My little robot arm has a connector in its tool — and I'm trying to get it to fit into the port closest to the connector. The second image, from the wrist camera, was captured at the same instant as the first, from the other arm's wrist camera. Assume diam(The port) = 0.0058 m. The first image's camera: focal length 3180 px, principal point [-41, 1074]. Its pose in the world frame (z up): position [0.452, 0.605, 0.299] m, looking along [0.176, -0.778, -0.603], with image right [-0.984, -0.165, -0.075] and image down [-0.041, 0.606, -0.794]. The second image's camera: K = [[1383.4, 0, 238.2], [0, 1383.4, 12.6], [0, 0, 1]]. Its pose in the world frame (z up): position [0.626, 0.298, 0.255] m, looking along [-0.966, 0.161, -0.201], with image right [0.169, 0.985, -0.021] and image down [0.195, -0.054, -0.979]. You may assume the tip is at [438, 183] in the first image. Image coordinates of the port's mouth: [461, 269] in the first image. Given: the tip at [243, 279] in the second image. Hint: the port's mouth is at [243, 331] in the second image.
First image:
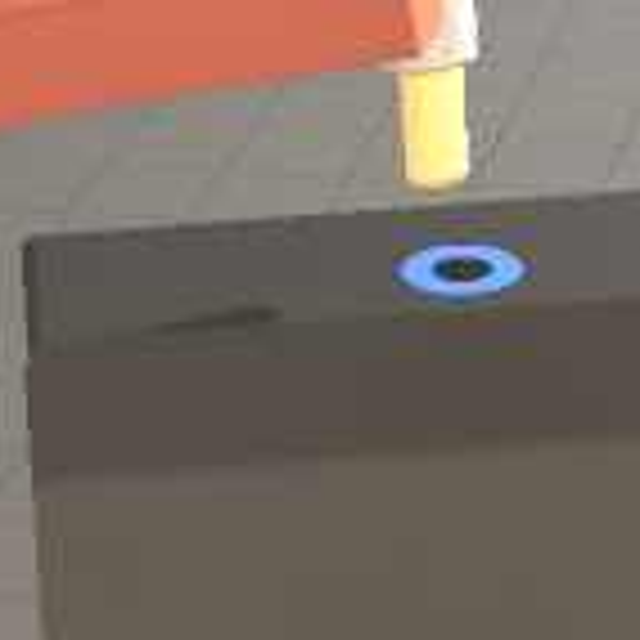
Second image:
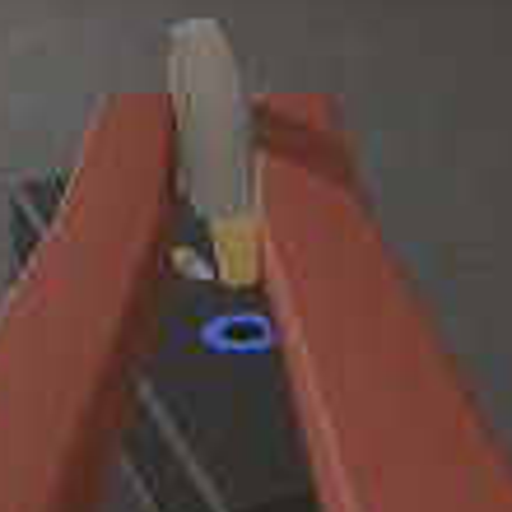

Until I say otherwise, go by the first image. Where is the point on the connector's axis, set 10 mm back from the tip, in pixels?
[429, 71]

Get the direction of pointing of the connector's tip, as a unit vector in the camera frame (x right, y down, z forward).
[0.14, 0.88, 0.44]

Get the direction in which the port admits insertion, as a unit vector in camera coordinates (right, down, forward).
[0.07, 0.79, 0.60]

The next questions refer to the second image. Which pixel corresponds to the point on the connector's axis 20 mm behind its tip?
[215, 137]

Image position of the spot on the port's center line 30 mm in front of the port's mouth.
[238, 108]

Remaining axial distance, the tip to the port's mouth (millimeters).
8.2 mm

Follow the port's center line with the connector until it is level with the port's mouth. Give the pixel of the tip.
[244, 339]

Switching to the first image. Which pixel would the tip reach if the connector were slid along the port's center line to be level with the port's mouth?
[436, 268]

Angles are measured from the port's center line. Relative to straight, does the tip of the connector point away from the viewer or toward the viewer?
toward

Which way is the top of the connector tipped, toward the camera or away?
away
